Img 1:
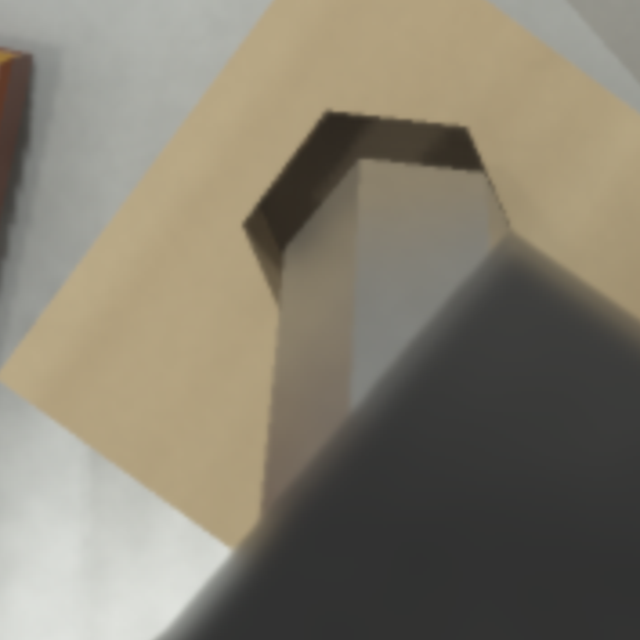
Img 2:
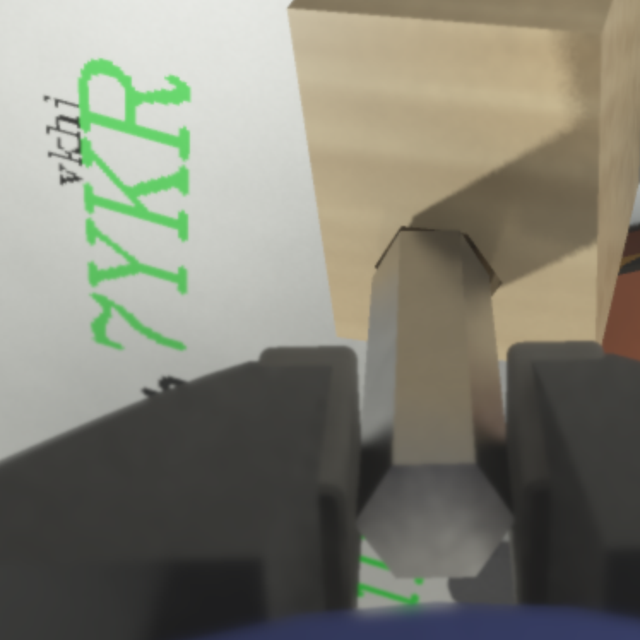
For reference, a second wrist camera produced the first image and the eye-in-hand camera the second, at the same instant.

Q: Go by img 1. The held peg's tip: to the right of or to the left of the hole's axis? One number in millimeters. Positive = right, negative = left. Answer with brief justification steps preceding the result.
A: Tip at (408, 262), hole at (382, 240)
Gap along the axis ≈ 2.3 mm
Pushed straight in, it lands at (409, 258)
Its miss has a component of 26.8 px right
Scale that way ≈ 19.77 px/mm
Offset = 26.8 / 19.77 = 1.4 mm
Answer: 1.4
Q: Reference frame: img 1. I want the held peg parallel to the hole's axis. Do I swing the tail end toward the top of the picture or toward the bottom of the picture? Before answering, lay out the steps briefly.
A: Tip at (408, 262)
10 mm back along its center line: (408, 359)
If it were straight, that would be at (404, 282)
The difference has a component of 78.2 px toward the bottom of the picture
At about 21.58 px/mm, that's 78.2 / 21.58 = 3.6 mm
Its tail end leans asin(3.6 / 10) = 21° that way, so its tip points toward the top of the picture
Answer: up
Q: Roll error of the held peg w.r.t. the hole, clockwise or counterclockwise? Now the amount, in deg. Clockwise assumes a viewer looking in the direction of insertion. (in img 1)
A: 1° clockwise
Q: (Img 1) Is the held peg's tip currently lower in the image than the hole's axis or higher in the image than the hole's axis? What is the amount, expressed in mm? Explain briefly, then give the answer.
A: Tip at (408, 262), hole at (382, 240)
Gap along the axis ≈ 2.3 mm
Pushed straight in, it lands at (409, 258)
Its miss has a component of 18.2 px toward the bottom of the picture
Scale that way ≈ 19.7 px/mm
Offset = 18.2 / 19.7 = 0.9 mm
Answer: 0.9 mm lower
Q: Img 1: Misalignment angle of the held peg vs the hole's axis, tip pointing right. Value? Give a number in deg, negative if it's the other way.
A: -1
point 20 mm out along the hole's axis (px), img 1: (368, 279)
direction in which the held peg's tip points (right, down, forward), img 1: [-0.03, -0.41, 0.91]
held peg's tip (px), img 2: (430, 276)
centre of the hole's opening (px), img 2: (437, 274)
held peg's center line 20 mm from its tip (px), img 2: (432, 377)
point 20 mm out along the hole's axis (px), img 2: (383, 408)
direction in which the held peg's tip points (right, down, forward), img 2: [-0.03, -0.41, 0.91]
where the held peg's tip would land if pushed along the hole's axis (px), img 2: (436, 262)
